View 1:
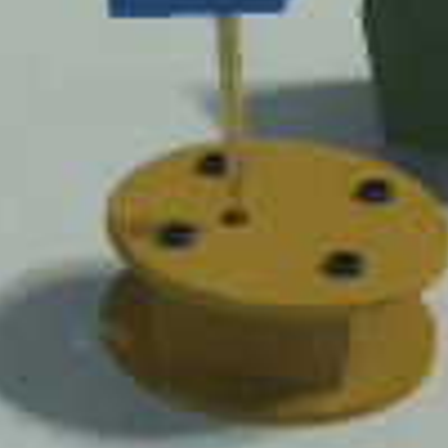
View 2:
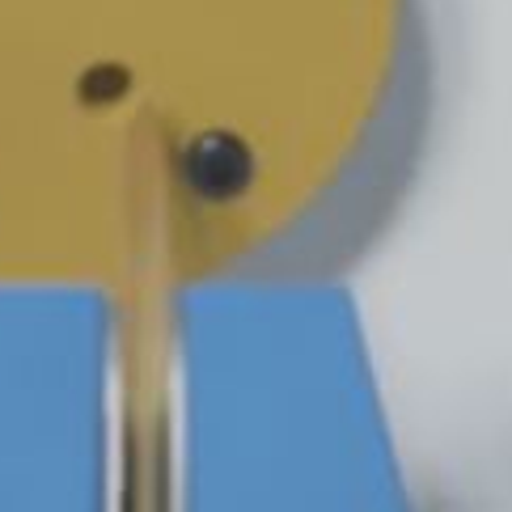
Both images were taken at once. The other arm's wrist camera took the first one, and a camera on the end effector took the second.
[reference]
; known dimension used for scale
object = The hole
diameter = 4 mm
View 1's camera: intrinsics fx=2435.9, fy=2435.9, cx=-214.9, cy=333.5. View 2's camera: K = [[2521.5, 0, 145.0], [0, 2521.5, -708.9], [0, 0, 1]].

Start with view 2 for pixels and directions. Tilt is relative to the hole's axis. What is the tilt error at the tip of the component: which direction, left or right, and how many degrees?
Right, 11°
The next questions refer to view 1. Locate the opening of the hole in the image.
[231, 216]
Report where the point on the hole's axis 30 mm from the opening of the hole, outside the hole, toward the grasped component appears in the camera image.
[249, 12]
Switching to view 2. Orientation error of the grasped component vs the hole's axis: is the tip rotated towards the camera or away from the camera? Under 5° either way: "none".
Towards
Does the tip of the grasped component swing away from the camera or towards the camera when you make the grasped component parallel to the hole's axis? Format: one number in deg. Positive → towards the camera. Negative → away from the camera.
-6
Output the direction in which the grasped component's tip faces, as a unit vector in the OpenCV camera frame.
[0.00, -0.32, 0.95]
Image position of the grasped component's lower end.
[145, 100]
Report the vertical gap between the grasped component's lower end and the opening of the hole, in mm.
3.2
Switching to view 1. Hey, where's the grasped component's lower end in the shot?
[237, 204]
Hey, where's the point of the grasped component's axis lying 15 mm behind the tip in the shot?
[231, 96]
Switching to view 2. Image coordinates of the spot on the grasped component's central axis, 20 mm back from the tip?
[145, 299]
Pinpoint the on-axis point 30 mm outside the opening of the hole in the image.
[176, 334]
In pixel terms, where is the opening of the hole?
[107, 93]
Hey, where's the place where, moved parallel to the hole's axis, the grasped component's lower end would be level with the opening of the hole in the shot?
[138, 78]
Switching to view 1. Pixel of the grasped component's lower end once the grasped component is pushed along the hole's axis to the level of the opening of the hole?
[235, 225]
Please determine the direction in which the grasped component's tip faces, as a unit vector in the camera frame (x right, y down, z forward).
[0.12, 0.92, 0.36]
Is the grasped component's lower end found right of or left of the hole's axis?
Right
